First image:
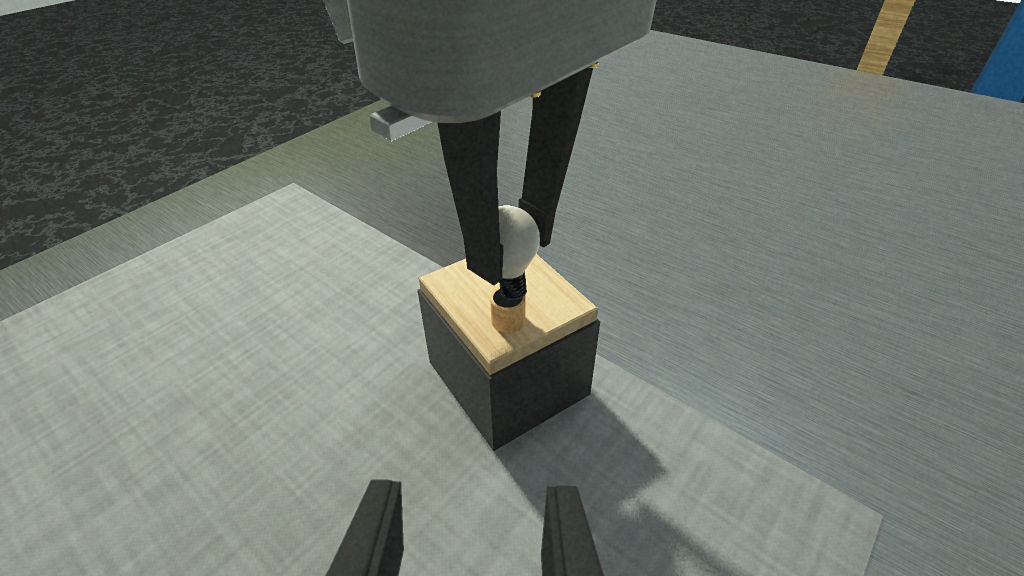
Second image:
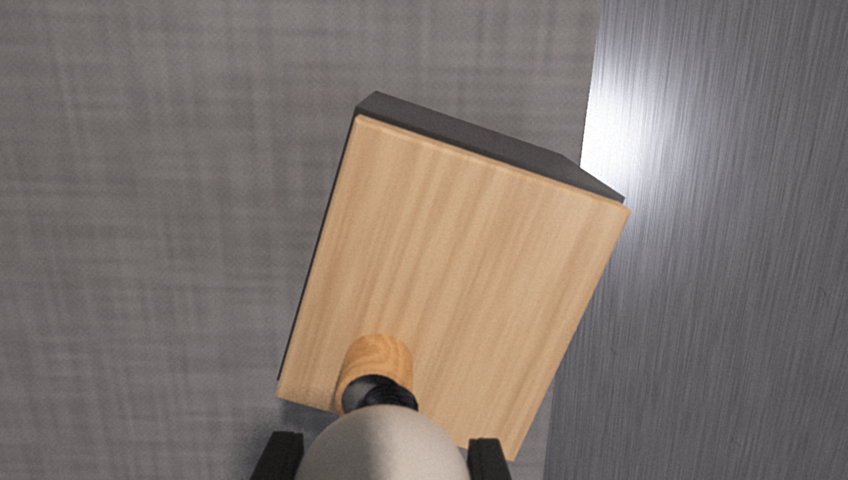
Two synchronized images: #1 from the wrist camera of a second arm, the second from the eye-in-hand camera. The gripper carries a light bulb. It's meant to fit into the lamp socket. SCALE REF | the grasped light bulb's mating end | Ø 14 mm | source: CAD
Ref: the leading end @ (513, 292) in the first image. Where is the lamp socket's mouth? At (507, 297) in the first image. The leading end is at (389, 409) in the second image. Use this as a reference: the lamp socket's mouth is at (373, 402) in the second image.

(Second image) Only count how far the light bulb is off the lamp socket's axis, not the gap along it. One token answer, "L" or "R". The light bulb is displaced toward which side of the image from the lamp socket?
R
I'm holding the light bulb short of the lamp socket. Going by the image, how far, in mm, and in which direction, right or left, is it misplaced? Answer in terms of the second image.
3.8 mm, right
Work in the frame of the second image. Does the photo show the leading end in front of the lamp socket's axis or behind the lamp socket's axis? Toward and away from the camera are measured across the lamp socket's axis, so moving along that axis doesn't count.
Behind
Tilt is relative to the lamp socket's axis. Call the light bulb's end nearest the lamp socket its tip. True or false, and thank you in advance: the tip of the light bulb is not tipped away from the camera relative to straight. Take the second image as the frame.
False
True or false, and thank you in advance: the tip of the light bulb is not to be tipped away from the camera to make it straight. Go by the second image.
True
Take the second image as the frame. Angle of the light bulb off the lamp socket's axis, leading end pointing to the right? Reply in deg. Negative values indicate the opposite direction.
0
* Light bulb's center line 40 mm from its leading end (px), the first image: (504, 225)
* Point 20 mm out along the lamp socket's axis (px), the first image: (507, 267)
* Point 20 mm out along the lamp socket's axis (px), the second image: (366, 462)
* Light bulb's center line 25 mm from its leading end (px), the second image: (384, 473)
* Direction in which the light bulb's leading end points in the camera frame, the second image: [-0.03, -0.19, 0.98]
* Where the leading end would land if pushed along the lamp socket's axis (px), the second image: (389, 406)
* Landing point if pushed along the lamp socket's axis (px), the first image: (513, 294)
